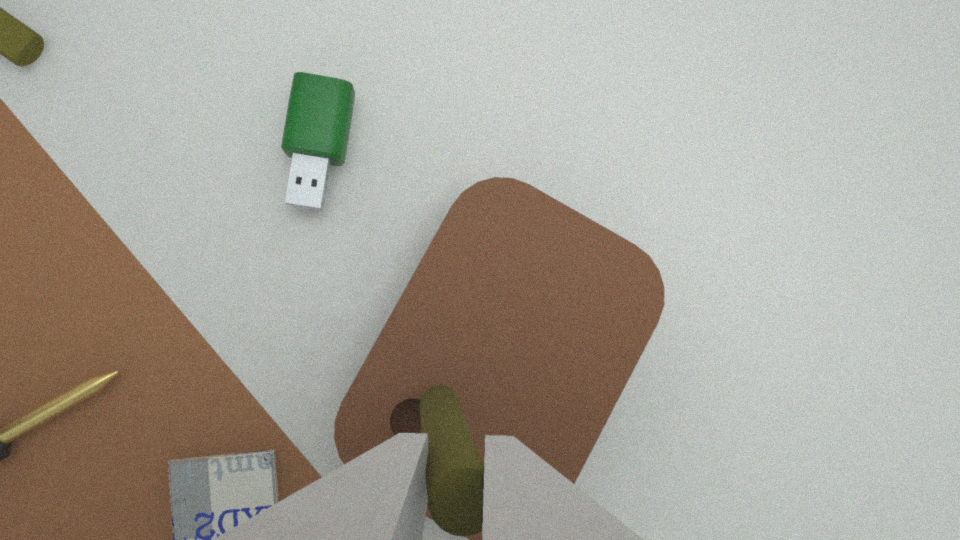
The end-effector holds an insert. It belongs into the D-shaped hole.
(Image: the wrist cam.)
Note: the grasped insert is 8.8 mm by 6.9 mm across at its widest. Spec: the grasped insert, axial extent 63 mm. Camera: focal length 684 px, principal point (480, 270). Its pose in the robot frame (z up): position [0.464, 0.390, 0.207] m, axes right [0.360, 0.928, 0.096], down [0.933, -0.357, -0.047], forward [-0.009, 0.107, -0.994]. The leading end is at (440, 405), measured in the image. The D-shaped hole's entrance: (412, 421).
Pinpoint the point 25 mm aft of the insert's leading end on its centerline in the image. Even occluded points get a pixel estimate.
(446, 431)

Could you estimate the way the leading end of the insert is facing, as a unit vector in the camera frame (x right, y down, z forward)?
[-0.10, 0.02, 0.99]

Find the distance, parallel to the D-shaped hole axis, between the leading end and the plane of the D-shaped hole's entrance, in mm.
Can't tell exactly from nearly end-on: about 0 to 15 mm. A look from the side would help.

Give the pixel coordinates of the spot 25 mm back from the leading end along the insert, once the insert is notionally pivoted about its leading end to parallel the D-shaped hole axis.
(445, 426)

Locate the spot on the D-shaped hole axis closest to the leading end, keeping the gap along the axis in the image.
(412, 422)

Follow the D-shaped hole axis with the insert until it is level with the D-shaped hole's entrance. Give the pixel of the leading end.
(439, 404)

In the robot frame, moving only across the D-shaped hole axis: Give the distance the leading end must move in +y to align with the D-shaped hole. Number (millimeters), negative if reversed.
-6.7

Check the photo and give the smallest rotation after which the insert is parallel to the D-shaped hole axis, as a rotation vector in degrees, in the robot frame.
[0, -2, 0]

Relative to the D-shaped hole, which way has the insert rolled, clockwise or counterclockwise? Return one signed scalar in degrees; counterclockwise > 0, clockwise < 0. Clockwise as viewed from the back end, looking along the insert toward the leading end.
28

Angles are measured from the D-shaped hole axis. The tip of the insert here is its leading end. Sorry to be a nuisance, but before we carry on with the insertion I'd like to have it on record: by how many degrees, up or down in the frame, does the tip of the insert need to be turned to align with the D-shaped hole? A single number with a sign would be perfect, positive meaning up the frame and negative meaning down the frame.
-2°

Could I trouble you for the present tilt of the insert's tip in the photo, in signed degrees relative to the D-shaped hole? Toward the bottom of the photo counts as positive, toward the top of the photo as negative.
-2°

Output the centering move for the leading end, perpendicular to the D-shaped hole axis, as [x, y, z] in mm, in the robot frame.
[1.2, -6.7, 0.0]

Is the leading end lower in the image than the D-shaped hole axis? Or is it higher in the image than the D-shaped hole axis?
Higher
